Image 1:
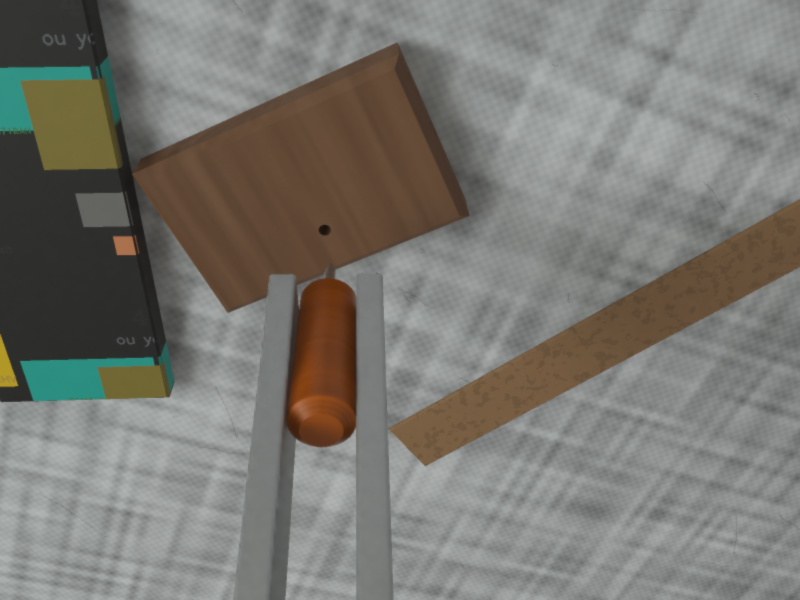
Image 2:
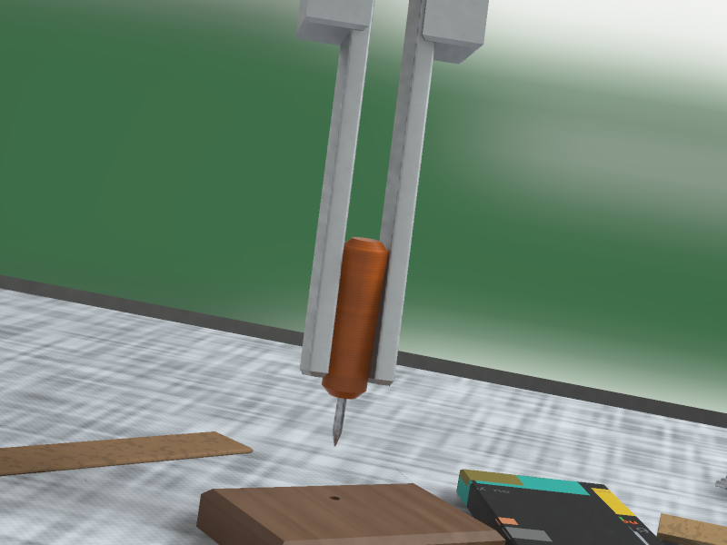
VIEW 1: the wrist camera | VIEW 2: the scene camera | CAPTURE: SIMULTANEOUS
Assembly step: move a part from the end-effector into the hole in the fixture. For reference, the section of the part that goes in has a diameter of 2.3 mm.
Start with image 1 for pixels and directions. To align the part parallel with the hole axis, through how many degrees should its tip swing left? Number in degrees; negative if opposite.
0.0

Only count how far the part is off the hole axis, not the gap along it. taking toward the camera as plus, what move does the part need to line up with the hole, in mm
+0.8 mm

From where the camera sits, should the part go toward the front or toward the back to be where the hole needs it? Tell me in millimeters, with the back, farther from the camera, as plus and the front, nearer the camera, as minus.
-0.8 mm

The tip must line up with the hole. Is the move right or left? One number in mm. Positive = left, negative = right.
1.8

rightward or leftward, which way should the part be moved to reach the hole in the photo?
leftward
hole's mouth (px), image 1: (324, 230)
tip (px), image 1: (331, 262)
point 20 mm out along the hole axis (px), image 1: (321, 278)
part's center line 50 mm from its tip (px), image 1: (321, 430)
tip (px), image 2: (334, 446)
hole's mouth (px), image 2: (334, 498)
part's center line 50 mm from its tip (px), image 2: (366, 240)
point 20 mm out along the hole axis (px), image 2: (347, 417)
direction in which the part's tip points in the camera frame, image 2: [-0.15, 0.98, 0.14]
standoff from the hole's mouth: 12.4 mm
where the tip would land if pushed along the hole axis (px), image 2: (327, 496)
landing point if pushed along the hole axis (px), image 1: (332, 233)

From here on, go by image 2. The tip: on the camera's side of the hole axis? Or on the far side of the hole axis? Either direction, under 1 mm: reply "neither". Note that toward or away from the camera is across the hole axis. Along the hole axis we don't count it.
neither
